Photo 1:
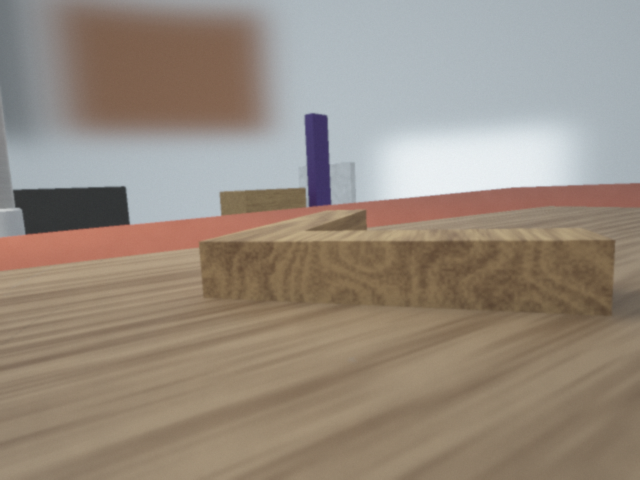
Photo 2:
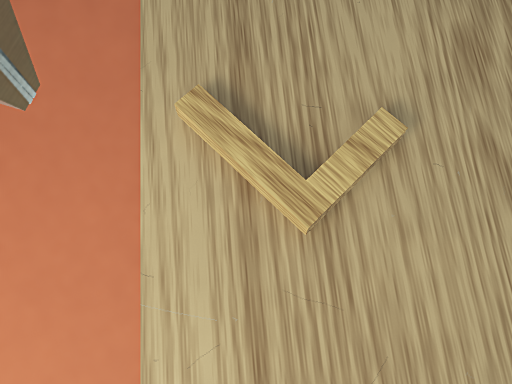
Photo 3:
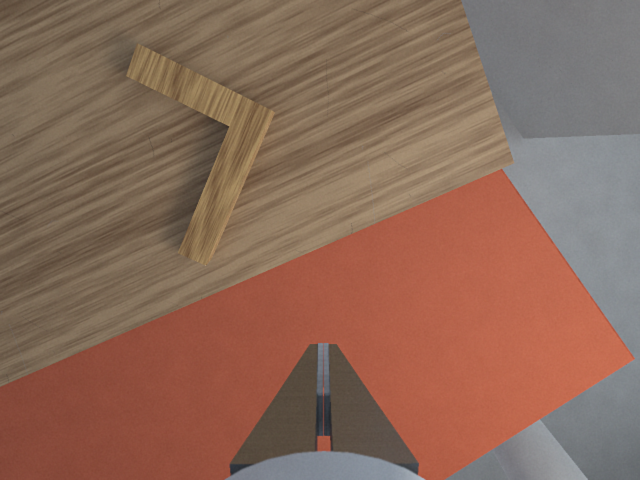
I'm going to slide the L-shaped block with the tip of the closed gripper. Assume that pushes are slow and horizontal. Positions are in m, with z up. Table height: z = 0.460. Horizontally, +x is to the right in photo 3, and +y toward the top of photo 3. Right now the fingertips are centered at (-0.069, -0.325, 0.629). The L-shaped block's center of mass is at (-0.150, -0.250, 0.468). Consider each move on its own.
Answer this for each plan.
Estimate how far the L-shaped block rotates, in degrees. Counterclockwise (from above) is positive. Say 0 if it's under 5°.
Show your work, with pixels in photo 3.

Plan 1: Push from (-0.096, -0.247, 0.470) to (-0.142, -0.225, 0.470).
Center of mass: (211, 148)
Path: (284, 144) to (220, 113)
Looking along the push, its line passes 0.025 m right of the center of mass.
Pushing on the right turns it counterclockwise.
Answer: 26

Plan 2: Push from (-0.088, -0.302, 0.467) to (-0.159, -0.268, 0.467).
Center of mass: (211, 148)
Path: (297, 219) to (201, 173)
Looking along the push, its line passes 0.020 m left of the center of mass.
Pushing on the left turns it clockwise.
Answer: -21

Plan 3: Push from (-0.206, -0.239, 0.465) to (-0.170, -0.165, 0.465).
Center of mass: (211, 148)
Path: (135, 133) to (175, 21)
Looking along the push, its line passes 0.055 m left of the center of mass.
Pushing on the left turns it clockwise.
Answer: -36

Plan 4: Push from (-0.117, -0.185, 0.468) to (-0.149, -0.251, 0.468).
Center of mass: (211, 148)
Path: (252, 52) to (213, 150)
Looking along the push, its line passes 0.001 m left of the center of mass.
That leaves almost no lever to turn it.
Answer: 0

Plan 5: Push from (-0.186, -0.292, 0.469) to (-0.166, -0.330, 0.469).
Center of mass: (211, 148)
Path: (167, 206) to (197, 255)
Looking along the push, its line passes 0.052 m right of the center of mass.
Pushing on the right turns it counterclockwise.
Answer: 11

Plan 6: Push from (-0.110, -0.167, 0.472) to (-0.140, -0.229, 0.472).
Center of mass: (211, 148)
Path: (261, 22) to (222, 118)
The line of the push goes through the center of mass.
That leaves almost no lever to turn it.
Answer: 0
